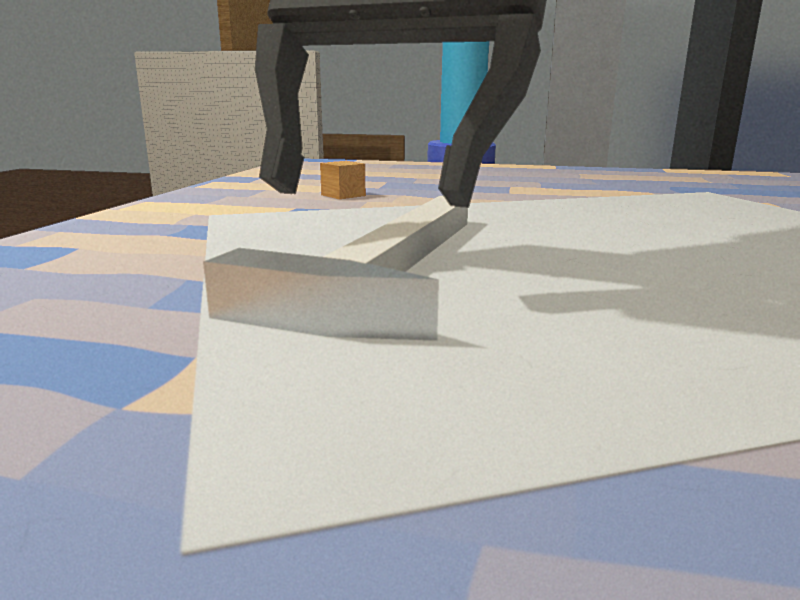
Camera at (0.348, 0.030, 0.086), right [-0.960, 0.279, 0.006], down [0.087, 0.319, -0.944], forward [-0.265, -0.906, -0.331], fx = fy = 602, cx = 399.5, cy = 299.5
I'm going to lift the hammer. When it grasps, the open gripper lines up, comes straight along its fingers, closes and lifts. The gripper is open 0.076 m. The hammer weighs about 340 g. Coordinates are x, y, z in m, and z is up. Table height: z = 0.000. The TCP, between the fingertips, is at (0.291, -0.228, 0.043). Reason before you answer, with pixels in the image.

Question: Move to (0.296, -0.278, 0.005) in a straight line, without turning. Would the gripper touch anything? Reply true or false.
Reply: Path of the gripper's tip: (360, 192) to (331, 248)
Height above the table: 0.043 m to 0.005 m
After 0.049 m, a finger hits the hammer at (401, 240).
Answer: true
